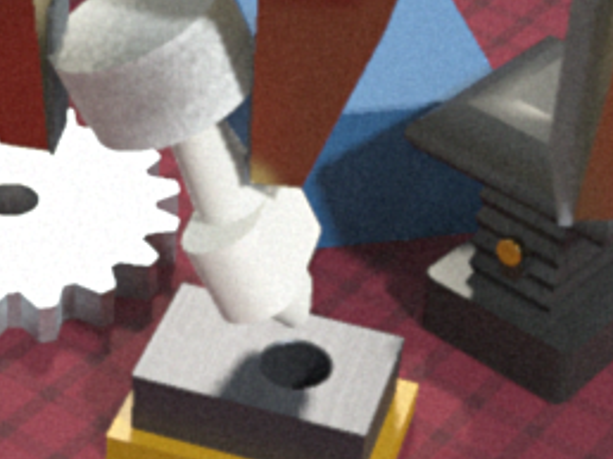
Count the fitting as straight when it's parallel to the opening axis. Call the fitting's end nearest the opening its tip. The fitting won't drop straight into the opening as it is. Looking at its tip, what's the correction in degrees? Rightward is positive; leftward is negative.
-27°
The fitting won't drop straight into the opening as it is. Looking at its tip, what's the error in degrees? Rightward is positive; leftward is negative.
+27°
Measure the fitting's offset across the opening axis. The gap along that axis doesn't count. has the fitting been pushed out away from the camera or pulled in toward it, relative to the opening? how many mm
pushed out away from the camera, 5 mm
